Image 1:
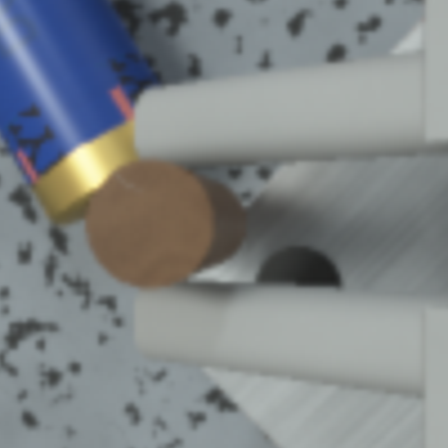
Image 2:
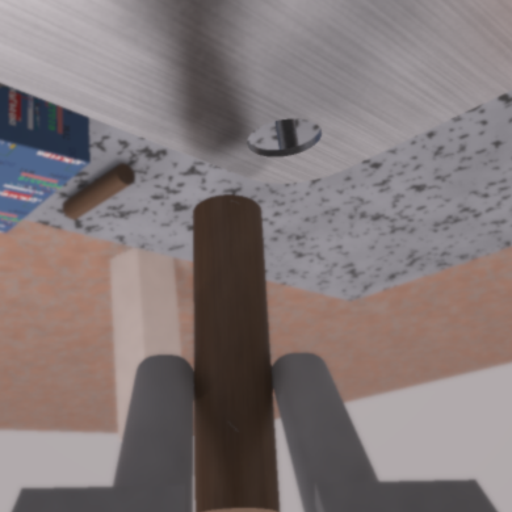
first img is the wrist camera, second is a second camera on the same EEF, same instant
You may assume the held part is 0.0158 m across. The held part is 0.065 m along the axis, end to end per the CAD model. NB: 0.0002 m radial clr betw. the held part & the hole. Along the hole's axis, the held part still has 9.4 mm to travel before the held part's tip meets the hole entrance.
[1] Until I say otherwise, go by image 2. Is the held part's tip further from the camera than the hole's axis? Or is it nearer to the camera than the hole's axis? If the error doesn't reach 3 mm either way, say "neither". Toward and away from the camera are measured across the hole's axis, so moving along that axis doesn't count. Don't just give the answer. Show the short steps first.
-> Tip at (227, 213), hole at (284, 138)
Gap along the axis ≈ 9.4 mm
Pushed straight in, it lands at (222, 176)
Its miss has a component of 28.7 px further from the camera
Scale that way ≈ 2.09 px/mm
Offset = 28.7 / 2.09 = 13.7 mm
Final answer: further
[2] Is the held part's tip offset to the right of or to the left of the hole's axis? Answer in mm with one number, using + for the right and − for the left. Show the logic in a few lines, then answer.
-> Tip at (227, 213), hole at (284, 138)
Gap along the axis ≈ 9.4 mm
Pushed straight in, it lands at (222, 176)
Its miss has a component of 65.9 px to the left
Scale that way ≈ 4.47 px/mm
Offset = 65.9 / 4.47 = 14.7 mm
Final answer: -14.7
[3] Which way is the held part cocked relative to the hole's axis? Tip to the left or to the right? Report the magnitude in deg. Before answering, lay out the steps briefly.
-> Tip at (227, 213)
50 mm back along its center line: (234, 433)
If it were straight, that would be at (253, 438)
The difference has a component of 16.2 px to the left
At about 5.05 px/mm, that's 16.2 / 5.05 = 3.2 mm
Its back end leans asin(3.2 / 50) = 4° that way, so its tip points to the right
Final answer: 4° right
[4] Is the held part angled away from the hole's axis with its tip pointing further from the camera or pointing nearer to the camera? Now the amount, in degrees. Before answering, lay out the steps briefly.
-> If it were straight, the held part would be seen about 66° from end-on
It's seen about 59° from end-on
Its back end leans 66 - 59 = 7° nearer to the camera, so its tip points further from the camera
Final answer: 7° further
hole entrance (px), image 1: (298, 290)
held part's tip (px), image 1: (202, 223)
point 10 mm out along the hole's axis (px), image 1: (290, 298)
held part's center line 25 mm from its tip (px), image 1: (186, 223)
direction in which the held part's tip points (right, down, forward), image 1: [0.16, 0.00, 0.99]
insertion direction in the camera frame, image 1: [0.28, -0.08, 0.96]
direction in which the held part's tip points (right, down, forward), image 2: [-0.02, -0.86, 0.51]
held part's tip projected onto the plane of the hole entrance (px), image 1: (213, 219)
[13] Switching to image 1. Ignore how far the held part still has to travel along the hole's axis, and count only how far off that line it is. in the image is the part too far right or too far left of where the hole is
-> too far left
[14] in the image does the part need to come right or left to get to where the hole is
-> right
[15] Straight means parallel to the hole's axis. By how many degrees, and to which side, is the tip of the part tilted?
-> 7° to the left
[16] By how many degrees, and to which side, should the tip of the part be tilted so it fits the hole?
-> 7° to the right
